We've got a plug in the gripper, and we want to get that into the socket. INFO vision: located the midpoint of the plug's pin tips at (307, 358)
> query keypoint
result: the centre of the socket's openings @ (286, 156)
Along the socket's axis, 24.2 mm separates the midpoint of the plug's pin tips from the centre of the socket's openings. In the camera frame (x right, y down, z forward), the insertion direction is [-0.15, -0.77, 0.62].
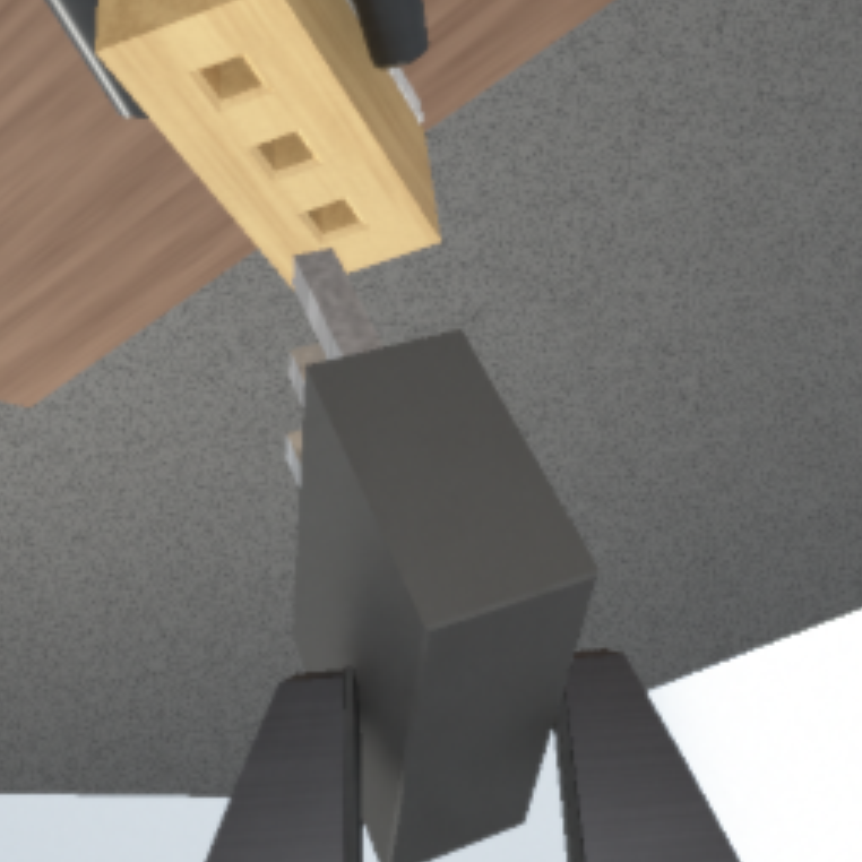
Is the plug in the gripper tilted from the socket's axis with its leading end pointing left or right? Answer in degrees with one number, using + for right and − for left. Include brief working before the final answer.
Leading end at (307, 358)
30 mm back along its center line: (427, 619)
If it were straight, that would be at (329, 664)
The difference has a component of 100.2 px right
At about 12.46 px/mm, that's 100.2 / 12.46 = 8.0 mm
Its tail end leans asin(8.0 / 30) = 15° that way, so its leading end points left
Answer: -15
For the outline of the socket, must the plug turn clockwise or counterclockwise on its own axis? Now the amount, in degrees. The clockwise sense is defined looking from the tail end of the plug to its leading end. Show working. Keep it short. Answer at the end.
Across its leading end, its midline runs from (289, 363) to (325, 354)
Matched to the socket, that would run from (291, 368) to (324, 348)
So it's rolled about 29° clockwise
Answer: Counterclockwise, 29°
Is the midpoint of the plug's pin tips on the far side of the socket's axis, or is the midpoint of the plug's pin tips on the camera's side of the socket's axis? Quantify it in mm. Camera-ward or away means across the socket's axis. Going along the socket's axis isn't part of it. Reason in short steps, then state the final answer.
Leading end at (307, 358), socket at (286, 156)
Gap along the axis ≈ 24.2 mm
Pushed straight in, it lands at (294, 168)
Its miss has a component of 12.0 px away from the camera
Scale that way ≈ 6.44 px/mm
Offset = 12.0 / 6.44 = 1.9 mm
Answer: Far side, 1.9 mm
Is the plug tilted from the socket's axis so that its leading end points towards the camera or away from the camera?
Away
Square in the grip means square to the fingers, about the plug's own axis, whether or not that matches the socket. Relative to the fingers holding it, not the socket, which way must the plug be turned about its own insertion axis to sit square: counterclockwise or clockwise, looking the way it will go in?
Counterclockwise
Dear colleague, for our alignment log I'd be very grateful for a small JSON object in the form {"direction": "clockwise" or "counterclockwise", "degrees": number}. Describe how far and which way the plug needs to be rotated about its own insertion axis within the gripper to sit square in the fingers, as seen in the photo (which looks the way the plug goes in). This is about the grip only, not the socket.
{"direction": "counterclockwise", "degrees": 8}
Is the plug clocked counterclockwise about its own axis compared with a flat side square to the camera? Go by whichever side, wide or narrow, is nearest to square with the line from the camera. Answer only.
No
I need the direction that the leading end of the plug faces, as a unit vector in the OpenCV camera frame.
[-0.42, -0.64, 0.64]
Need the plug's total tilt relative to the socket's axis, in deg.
17°
